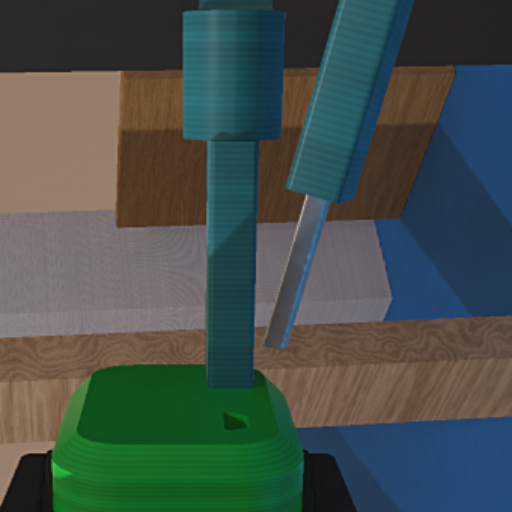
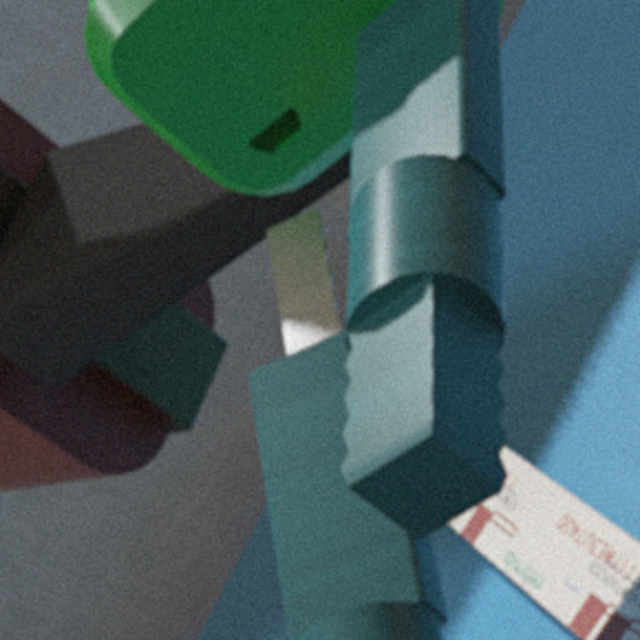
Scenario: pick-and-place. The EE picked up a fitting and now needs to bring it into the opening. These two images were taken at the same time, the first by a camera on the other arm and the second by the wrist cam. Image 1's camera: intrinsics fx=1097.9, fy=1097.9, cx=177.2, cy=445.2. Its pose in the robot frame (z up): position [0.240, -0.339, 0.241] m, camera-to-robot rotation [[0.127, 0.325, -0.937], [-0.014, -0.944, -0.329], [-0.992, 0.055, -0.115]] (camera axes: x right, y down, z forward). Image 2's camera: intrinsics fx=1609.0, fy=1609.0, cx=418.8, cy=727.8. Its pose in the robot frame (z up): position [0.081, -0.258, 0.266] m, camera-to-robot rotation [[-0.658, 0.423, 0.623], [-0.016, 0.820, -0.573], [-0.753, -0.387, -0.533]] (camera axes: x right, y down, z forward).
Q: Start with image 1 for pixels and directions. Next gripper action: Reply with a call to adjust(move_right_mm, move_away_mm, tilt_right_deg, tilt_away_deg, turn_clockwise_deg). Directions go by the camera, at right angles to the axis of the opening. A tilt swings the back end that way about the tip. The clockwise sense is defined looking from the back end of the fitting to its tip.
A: adjust(-3.3, 0.6, -15, -1, -16)
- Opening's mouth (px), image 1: (235, 421)
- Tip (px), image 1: (275, 344)
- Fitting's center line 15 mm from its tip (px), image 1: (327, 172)
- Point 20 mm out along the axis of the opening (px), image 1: (240, 192)
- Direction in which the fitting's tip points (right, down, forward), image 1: [-0.25, 0.92, 0.31]
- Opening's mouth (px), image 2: (279, 134)
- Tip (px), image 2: (296, 224)
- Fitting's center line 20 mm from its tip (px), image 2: (334, 436)
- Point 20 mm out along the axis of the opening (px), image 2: (264, 304)
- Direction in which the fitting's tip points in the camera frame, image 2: [-0.17, -0.90, 0.39]
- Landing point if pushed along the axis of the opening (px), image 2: (300, 166)
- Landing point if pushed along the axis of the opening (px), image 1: (273, 423)

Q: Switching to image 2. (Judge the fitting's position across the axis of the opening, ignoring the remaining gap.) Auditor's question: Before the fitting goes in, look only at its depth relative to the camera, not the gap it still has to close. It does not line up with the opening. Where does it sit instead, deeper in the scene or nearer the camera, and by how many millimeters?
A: Deeper in the scene, 2.8 mm

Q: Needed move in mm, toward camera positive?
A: 2.8 mm
